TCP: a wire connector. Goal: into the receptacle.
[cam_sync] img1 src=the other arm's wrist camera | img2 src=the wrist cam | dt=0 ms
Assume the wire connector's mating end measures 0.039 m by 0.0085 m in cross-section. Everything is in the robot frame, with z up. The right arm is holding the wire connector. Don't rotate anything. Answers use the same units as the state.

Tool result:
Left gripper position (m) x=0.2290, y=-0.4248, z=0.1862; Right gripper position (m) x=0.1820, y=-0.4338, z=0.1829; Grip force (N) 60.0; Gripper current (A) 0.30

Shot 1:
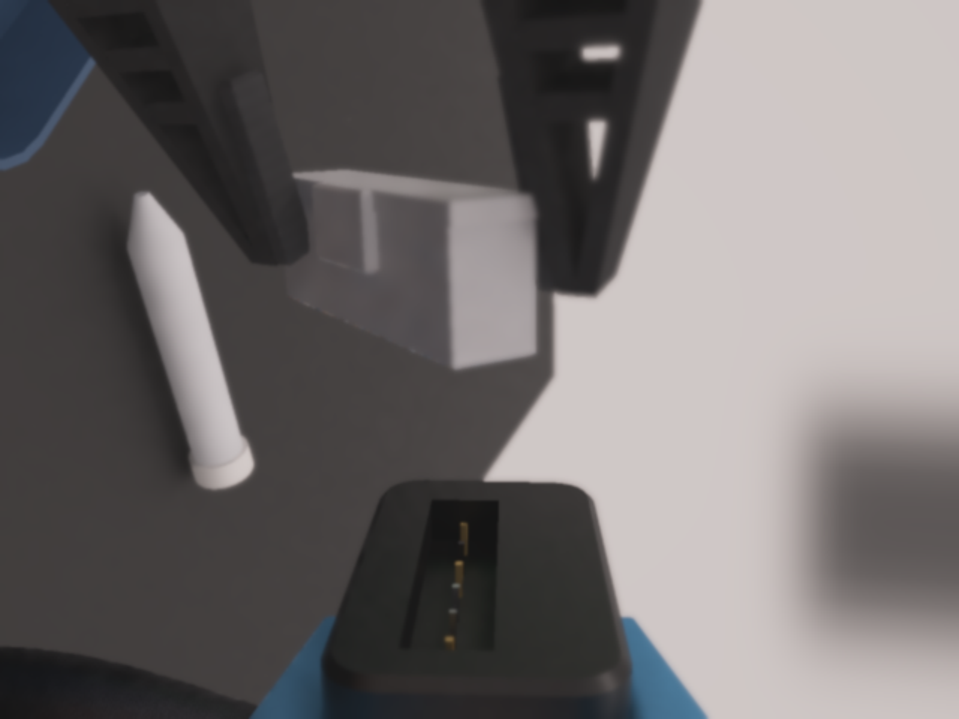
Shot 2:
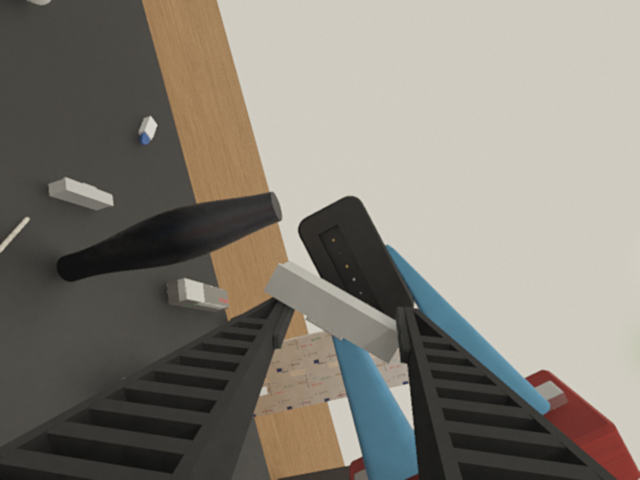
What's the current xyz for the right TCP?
x=0.1820, y=-0.4338, z=0.1829
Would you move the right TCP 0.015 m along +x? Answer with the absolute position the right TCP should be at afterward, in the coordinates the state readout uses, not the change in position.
x=0.1970, y=-0.4338, z=0.1829
